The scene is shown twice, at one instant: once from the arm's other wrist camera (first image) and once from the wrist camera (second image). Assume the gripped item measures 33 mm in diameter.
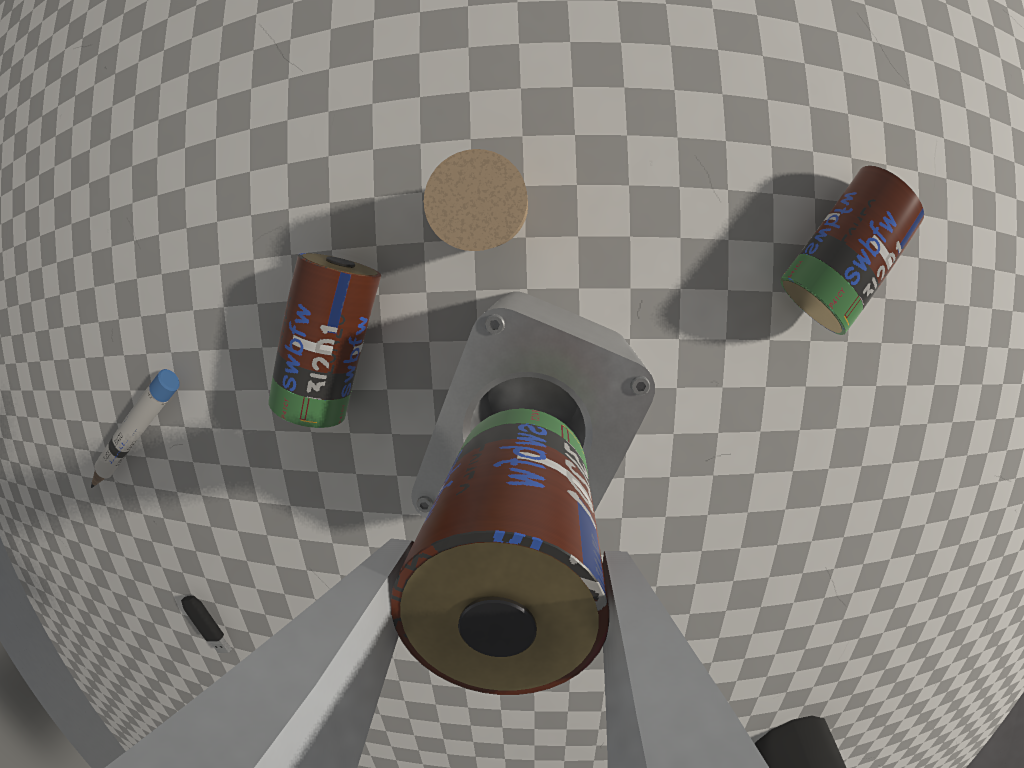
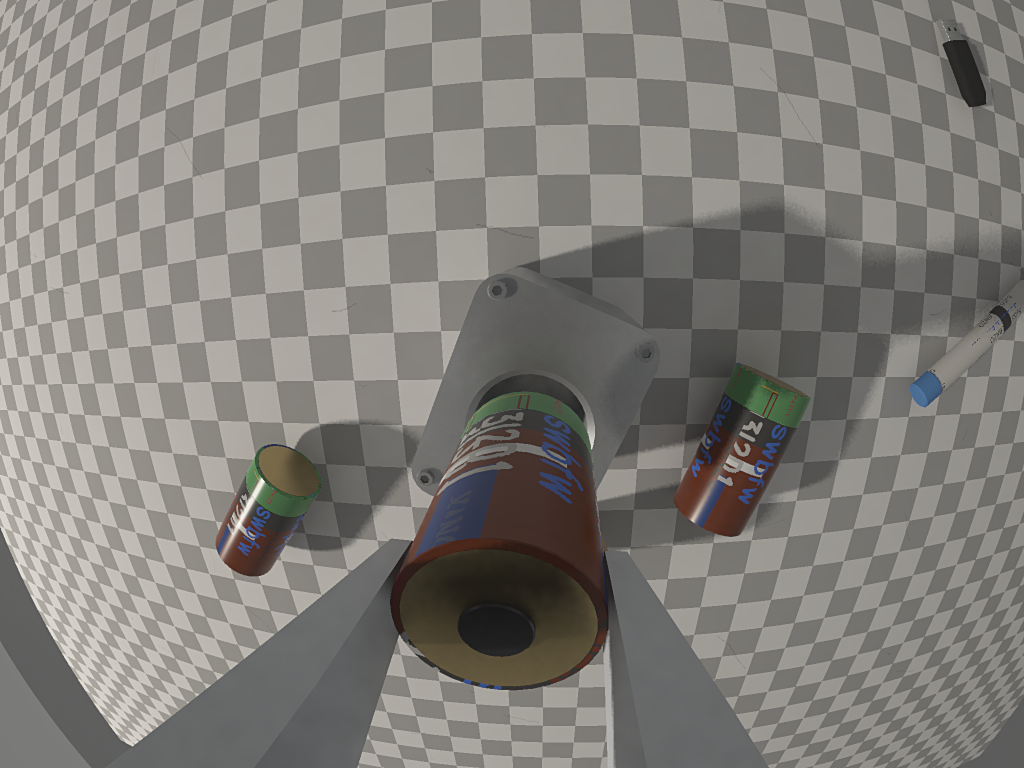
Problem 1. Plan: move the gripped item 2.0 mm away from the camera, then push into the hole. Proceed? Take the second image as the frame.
Not yet. Tilt the gripped item's back end 2° toward the camera, pivoting on its tip. Then make that move, and guide it straight in.
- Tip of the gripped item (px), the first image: (522, 469)
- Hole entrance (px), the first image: (527, 435)
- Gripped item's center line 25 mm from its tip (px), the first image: (515, 515)
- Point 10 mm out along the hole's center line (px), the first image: (525, 448)
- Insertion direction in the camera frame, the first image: [0.09, -0.26, 0.96]
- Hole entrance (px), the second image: (529, 432)
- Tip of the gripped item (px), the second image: (525, 452)
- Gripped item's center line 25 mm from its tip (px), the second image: (517, 503)
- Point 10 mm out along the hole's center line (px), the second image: (527, 445)
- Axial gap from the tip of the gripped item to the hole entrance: 19.4 mm
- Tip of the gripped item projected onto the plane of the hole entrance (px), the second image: (529, 426)
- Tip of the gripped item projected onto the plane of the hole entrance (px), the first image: (526, 441)
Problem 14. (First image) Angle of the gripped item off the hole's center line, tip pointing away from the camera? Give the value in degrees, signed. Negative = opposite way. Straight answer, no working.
2
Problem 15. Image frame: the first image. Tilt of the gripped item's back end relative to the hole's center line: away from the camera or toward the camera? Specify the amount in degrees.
2° toward
